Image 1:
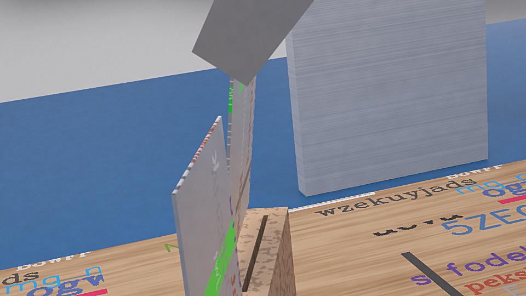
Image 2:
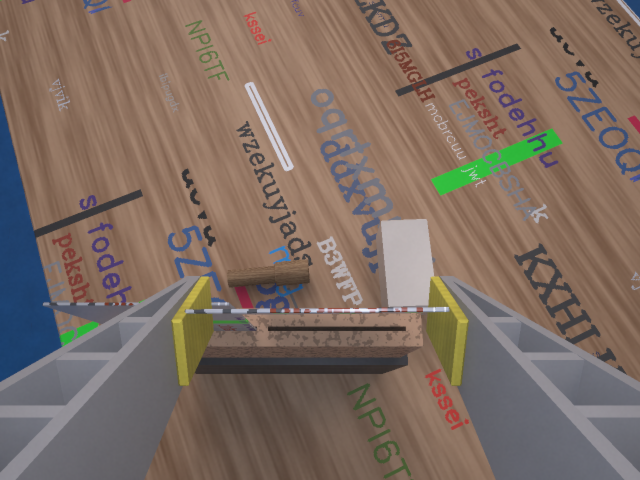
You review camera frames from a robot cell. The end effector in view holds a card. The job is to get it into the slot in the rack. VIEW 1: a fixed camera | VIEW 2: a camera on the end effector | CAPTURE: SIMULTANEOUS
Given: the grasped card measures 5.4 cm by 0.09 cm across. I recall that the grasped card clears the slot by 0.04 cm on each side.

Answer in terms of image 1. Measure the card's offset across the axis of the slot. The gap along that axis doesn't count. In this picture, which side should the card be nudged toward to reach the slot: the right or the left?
It should be nudged toward the right.
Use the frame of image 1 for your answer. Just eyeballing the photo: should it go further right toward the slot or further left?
It should go further right.
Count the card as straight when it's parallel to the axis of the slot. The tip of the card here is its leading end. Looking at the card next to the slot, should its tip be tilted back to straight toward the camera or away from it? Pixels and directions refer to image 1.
Its tip should be tilted back toward the camera.
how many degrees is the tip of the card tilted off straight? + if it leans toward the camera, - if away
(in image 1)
-6°
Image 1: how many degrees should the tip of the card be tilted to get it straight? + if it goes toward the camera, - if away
+6°
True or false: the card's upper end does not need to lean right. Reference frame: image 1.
true
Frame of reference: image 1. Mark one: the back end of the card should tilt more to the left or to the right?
left
